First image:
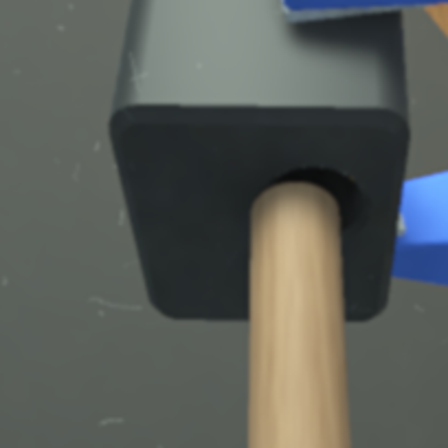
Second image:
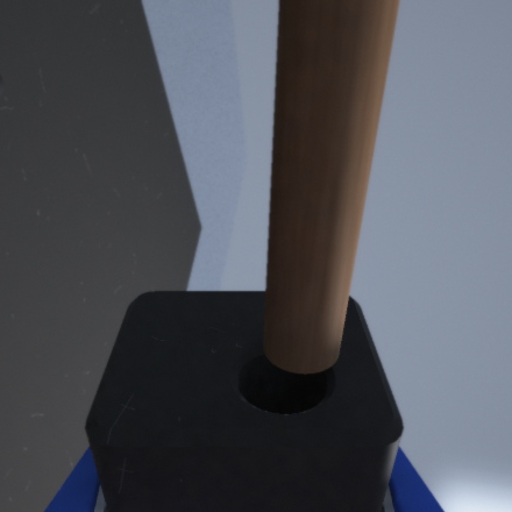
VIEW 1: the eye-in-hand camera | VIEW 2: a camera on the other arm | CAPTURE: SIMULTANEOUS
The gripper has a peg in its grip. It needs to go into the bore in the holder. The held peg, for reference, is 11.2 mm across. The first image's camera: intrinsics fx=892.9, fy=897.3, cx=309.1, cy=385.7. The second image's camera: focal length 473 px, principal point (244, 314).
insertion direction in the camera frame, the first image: [0.01, -0.85, 0.52]
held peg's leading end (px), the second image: (300, 347)
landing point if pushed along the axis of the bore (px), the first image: (295, 194)
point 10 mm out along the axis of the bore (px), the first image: (312, 268)
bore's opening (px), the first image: (313, 209)
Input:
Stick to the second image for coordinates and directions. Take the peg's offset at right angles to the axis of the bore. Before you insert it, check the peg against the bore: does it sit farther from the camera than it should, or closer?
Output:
Farther
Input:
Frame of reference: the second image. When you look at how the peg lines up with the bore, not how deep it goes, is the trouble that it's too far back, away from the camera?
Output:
Yes
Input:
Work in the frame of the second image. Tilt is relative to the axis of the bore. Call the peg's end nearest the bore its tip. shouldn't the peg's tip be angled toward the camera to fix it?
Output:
yes
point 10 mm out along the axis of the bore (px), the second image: (286, 320)
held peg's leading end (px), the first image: (295, 214)
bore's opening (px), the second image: (282, 375)
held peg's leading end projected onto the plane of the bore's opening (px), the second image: (299, 365)
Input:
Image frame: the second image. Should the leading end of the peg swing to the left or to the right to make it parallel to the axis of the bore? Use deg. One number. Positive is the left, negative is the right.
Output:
-1
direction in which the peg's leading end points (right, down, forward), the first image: [-0.02, -0.85, 0.53]
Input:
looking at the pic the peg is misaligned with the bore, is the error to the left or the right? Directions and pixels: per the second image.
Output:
to the right
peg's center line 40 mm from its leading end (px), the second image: (334, 32)
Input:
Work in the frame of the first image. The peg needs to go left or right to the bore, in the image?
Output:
Right
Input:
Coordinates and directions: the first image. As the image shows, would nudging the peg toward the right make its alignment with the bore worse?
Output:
No
